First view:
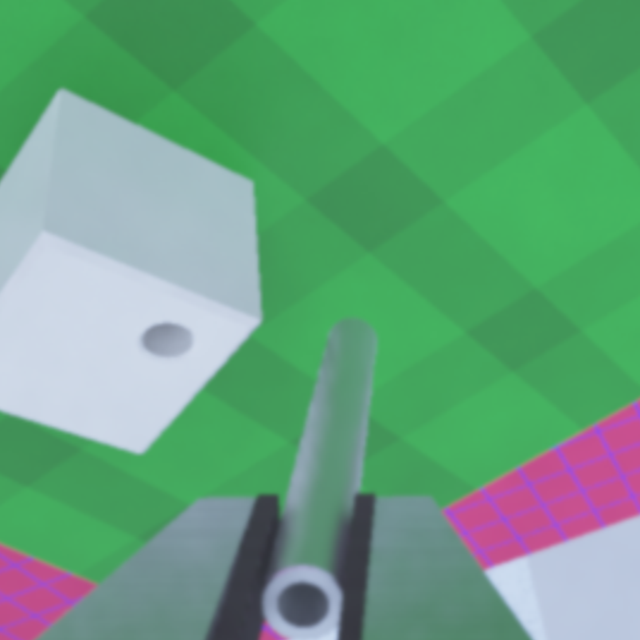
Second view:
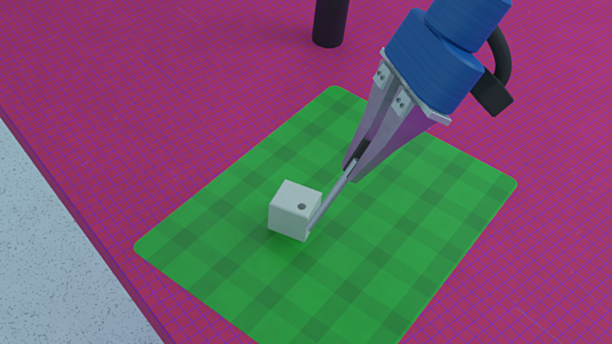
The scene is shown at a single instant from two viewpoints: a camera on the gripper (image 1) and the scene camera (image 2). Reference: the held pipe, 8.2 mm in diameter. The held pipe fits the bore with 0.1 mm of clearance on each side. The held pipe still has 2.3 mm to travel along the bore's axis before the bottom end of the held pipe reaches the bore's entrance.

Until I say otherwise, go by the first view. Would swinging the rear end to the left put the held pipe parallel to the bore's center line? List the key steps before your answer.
Tip at (352,340)
50 mm back along its center line: (330,460)
If it were straight, that would be at (387,603)
The difference has a component of 56.6 px to the left
At about 7.55 px/mm, that's 56.6 / 7.55 = 7.5 mm
Its rear end leans asin(7.5 / 50) = 9° that way, so its tip points to the right
Answer: No

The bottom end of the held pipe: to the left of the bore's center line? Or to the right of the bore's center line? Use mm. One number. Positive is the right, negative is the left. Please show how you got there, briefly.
Tip at (352,340), bore at (167,343)
Gap along the axis ≈ 2.3 mm
Pushed straight in, it lands at (351,331)
Its miss has a component of 183.5 px to the right
Scale that way ≈ 6.05 px/mm
Offset = 183.5 / 6.05 = 30.3 mm
Answer: 30.3

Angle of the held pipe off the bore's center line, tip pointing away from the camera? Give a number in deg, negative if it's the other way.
30

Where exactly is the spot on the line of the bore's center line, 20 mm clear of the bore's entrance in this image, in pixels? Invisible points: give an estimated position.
(166,438)

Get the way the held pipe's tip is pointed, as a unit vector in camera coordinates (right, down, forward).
[-0.03, -0.31, 0.95]

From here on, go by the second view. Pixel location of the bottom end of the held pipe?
(308,228)

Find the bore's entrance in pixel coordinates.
(301,206)

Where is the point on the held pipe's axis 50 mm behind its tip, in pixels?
(337,189)

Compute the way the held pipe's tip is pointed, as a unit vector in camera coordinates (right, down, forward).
[-0.52, 0.75, 0.41]

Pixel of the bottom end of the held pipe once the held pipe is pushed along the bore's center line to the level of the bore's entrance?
(308,230)

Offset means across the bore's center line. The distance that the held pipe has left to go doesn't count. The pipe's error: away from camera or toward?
Toward the camera.

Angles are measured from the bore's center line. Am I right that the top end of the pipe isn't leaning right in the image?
No

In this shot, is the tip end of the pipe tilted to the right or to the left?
It's tilted to the left.
